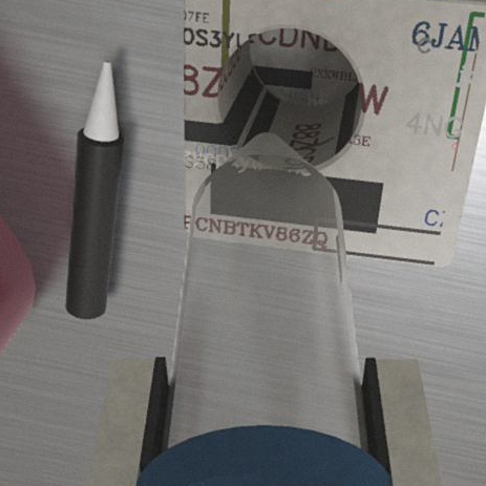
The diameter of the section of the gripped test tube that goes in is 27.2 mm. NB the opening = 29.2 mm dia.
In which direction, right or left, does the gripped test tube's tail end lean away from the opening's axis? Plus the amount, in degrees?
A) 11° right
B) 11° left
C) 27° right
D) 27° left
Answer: A
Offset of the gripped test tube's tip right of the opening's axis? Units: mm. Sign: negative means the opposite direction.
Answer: -1.0
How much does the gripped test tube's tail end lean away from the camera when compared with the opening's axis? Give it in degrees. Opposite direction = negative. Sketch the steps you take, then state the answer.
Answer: Tip at (266, 147)
50 mm back along its center line: (265, 315)
If it were straight, that would be at (219, 273)
The difference has a component of 27.3 px farther from the camera
At about 5.35 px/mm, that's 27.3 / 5.35 = 5.1 mm
Its tail end leans asin(5.1 / 50) = 6° that way, so its tip points closer to the camera
So: +6
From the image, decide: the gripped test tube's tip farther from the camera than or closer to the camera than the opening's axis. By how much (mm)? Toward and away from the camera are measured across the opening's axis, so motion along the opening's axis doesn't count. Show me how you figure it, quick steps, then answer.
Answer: Tip at (266, 147), opening at (288, 103)
Gap along the axis ≈ 1.7 mm
Pushed straight in, it lands at (268, 143)
Its miss has a component of 44.6 px farther from the camera
Scale that way ≈ 4.67 px/mm
Offset = 44.6 / 4.67 = 9.6 mm
So: 9.6 mm farther
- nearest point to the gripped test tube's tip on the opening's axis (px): (287, 106)
